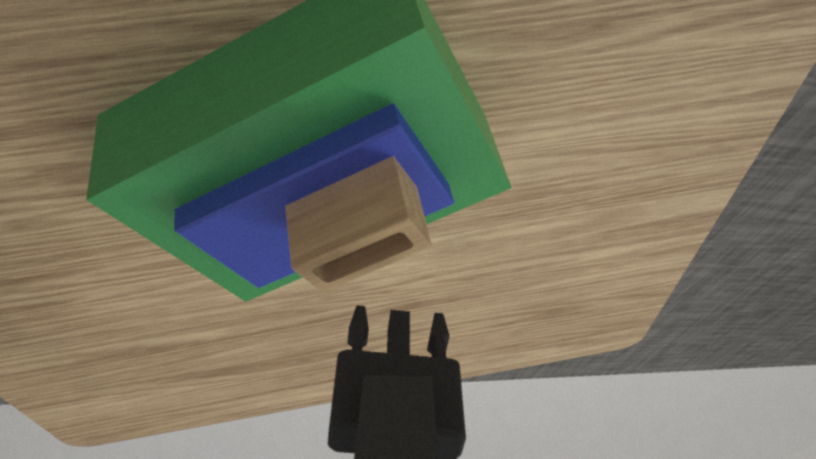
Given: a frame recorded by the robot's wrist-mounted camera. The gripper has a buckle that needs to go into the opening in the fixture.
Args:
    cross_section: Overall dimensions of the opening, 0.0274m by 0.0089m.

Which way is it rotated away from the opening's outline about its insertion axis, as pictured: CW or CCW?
CW
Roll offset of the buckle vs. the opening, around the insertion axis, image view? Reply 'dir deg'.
cw 34
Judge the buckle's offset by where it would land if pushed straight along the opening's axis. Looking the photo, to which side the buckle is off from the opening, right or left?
Right
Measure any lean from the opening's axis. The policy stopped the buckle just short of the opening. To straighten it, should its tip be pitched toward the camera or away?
Its tip should be pitched toward the camera.
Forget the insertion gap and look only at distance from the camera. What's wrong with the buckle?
Too far from the camera.
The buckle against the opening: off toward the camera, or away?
away
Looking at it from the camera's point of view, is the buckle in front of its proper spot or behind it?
behind
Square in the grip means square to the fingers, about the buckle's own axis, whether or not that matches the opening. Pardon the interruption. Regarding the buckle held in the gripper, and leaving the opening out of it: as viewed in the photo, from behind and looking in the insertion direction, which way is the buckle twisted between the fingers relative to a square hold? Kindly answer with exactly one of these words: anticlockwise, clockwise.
clockwise
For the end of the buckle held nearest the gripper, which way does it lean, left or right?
left
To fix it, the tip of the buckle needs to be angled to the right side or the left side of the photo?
It needs to be angled to the left side.
